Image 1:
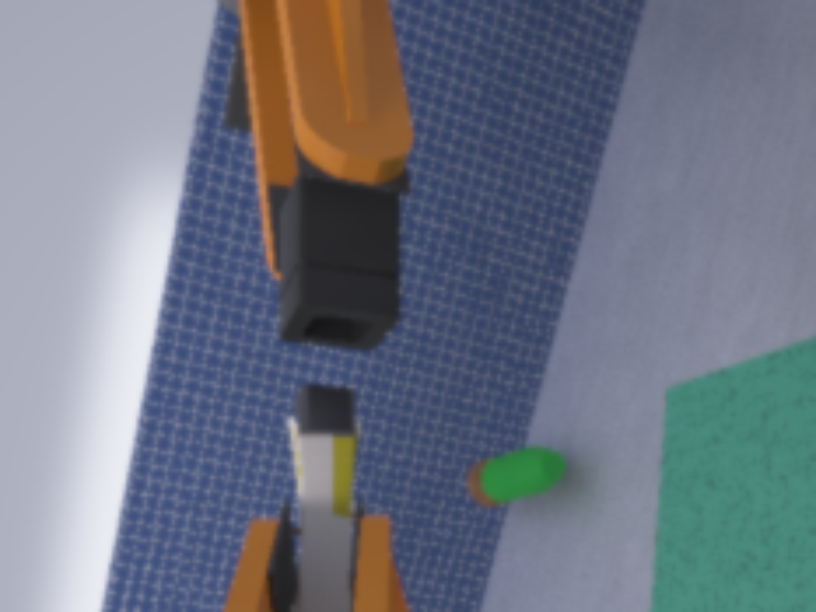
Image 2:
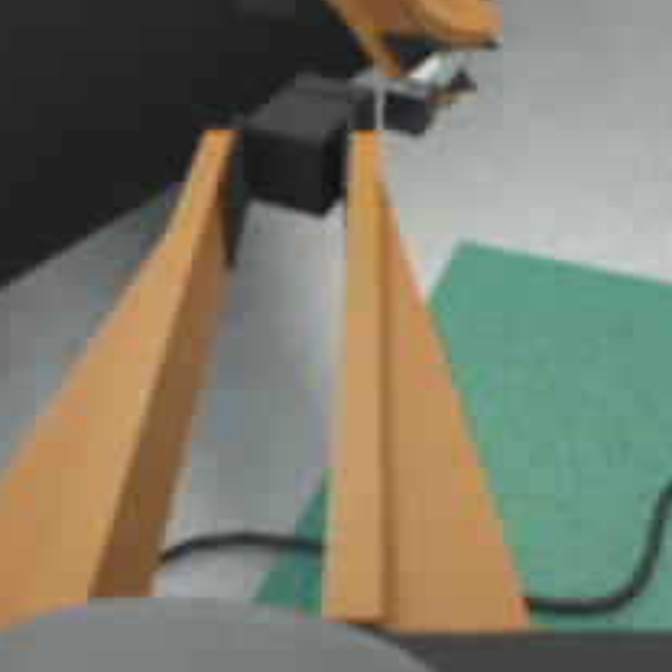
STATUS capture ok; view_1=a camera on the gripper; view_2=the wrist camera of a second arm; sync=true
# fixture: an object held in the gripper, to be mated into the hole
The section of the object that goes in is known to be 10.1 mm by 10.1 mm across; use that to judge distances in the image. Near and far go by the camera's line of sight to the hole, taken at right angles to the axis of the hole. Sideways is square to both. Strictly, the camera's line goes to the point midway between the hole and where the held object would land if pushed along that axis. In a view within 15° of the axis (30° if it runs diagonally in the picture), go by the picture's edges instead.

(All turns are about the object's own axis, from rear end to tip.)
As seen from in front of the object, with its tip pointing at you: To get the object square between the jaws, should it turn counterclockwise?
no
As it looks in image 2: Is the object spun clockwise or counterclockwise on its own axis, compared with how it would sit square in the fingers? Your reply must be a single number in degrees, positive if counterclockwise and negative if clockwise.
15
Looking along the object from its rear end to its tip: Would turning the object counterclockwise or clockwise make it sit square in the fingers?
counterclockwise
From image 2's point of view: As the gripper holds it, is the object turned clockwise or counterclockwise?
counterclockwise
